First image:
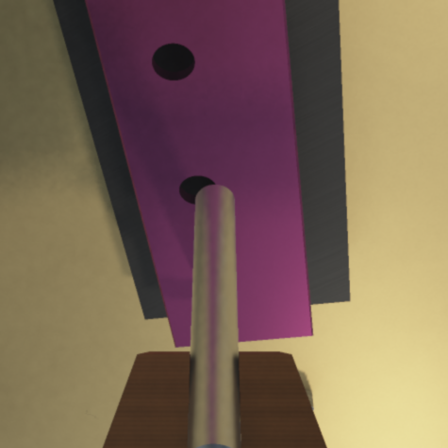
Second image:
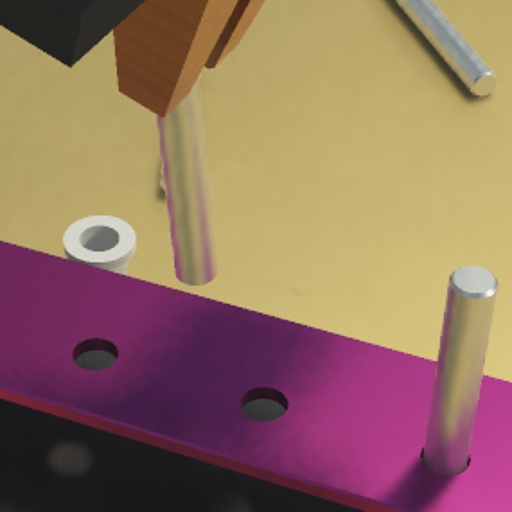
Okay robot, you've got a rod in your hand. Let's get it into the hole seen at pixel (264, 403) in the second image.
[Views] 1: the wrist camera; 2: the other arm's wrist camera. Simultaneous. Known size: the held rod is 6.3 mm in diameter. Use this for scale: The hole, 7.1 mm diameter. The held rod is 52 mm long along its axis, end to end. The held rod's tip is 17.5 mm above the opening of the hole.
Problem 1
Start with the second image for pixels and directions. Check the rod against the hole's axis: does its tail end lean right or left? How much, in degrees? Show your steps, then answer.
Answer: Leading end at [197, 274]
20 mm back along its center line: [184, 161]
If it were straight, that would be at [197, 164]
The difference has a component of 12.8 px left
At about 7.29 px/mm, that's 12.8 / 7.29 = 1.8 mm
Its tail end leans asin(1.8 / 20) = 5° that way, so its leading end points right
Answer: Left, 5°

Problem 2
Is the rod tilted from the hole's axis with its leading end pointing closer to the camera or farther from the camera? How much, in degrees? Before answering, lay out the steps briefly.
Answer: If it were straight, the rod would be seen about 49° from end-on
It's seen about 51° from end-on
Its tail end leans 51 - 49 = 2° farther from the camera, so its leading end points closer to the camera
Answer: Closer, 2°

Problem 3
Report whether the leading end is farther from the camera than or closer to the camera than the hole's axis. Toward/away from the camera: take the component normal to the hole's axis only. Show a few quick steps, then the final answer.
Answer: The second image: leading end at [197, 274], hole at [264, 403]
The first image: leading end at [215, 199], hole at [198, 190]
Let g be the gap along the axis, d the offset away from the second image's camera, and s the offset to the right in the second image
s ≈ -10.2 mm
In the second image it looks 18.4 mm out along the axis: 0.69 g + 0.72 d + 0.02 s = 18.4
In the first image it looks 1.4 mm out along the axis: 0.65 g - 0.38 d + 0.66 s = 1.4
Solving: g = 17.7 mm, d = 8.9 mm
Answer: Farther

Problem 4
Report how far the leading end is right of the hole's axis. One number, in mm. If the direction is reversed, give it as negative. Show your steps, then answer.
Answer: Leading end at [197, 274], hole at [264, 403]
Gap along the axis ≈ 17.5 mm
Pushed straight in, it lands at [197, 360]
Its miss has a component of 67.8 px left
Scale that way ≈ 6.62 px/mm
Offset = 67.8 / 6.62 = 10.2 mm
Answer: -10.2

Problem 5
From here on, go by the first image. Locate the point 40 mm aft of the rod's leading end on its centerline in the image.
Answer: [214, 385]

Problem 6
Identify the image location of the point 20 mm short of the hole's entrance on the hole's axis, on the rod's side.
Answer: [196, 267]

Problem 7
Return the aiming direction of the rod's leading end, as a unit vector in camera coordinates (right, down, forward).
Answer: [0.03, -0.64, 0.77]

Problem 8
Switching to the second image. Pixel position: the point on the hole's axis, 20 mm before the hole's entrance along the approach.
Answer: [268, 305]

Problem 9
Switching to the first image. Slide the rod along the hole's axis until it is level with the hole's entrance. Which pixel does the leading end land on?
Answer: [214, 132]
